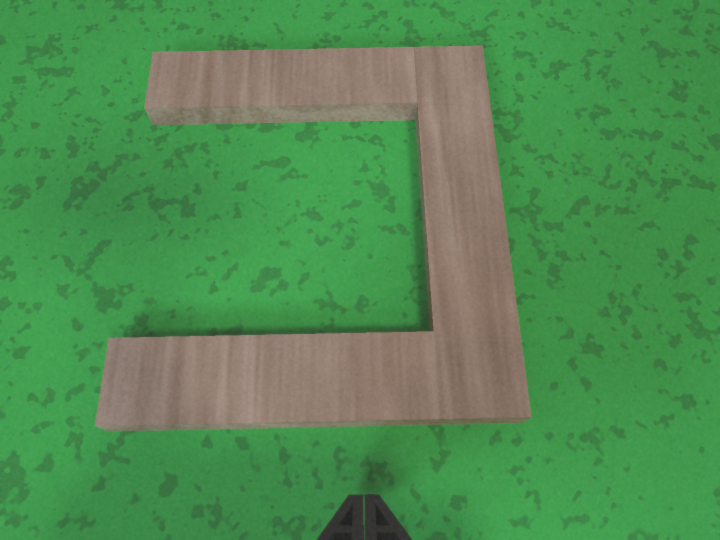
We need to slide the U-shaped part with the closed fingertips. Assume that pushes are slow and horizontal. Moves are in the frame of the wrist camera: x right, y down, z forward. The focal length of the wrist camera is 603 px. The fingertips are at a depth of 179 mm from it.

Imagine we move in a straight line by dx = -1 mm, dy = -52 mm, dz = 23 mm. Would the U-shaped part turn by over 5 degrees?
No

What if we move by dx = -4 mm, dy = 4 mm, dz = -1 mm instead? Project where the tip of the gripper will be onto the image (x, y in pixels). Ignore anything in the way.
(348, 518)
